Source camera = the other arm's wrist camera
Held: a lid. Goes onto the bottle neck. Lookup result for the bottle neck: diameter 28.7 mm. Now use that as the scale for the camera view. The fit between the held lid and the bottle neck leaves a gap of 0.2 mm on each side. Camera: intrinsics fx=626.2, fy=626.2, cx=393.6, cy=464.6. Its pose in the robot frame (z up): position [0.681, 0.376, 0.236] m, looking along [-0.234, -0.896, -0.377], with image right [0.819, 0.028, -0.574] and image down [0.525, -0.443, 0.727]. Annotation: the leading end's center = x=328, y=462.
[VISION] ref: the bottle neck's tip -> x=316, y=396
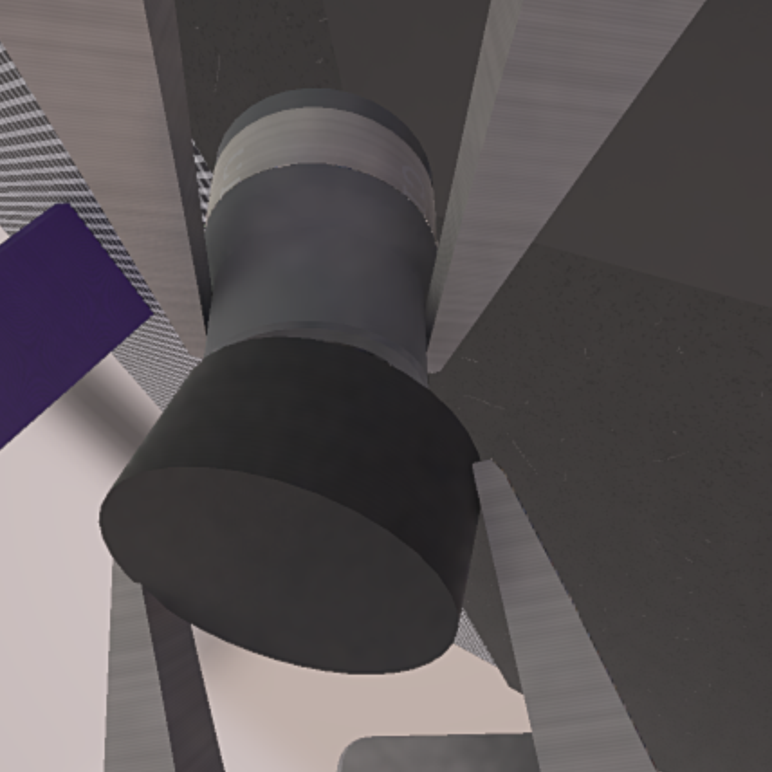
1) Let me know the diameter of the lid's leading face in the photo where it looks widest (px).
318

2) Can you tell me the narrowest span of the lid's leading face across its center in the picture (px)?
197

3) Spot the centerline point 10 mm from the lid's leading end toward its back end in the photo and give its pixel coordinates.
x=296, y=540

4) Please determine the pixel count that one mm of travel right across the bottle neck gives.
7.8

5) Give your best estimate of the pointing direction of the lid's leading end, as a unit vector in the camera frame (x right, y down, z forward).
[0.23, -0.74, 0.64]

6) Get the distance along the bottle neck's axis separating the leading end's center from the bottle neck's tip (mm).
14.3

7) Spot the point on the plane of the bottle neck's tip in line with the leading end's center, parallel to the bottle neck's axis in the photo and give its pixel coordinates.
x=332, y=350

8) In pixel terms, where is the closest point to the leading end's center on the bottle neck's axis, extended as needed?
x=312, y=498

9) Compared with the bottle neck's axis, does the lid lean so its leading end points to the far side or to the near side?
far side

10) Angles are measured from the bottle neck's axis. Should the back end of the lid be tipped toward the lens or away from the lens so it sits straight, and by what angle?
Away from the lens, 13°

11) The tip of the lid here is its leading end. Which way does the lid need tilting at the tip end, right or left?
Left

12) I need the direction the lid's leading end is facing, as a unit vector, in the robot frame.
[-0.35, -0.24, -0.91]

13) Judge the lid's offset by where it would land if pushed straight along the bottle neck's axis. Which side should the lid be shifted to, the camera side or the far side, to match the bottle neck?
The far side, 9.9 mm.

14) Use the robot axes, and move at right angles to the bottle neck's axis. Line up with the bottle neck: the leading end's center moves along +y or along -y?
-y

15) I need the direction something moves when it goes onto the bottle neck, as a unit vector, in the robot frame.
[-0.59, 0.01, -0.81]
